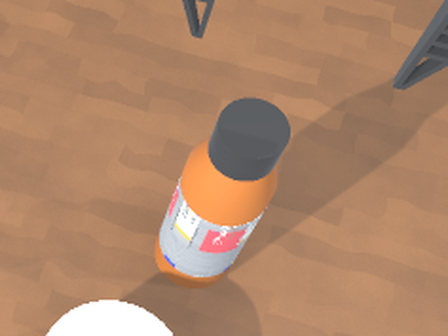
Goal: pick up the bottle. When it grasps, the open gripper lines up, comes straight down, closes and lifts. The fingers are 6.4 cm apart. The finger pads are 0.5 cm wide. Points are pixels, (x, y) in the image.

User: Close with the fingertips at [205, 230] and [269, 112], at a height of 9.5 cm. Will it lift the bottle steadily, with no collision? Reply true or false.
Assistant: true
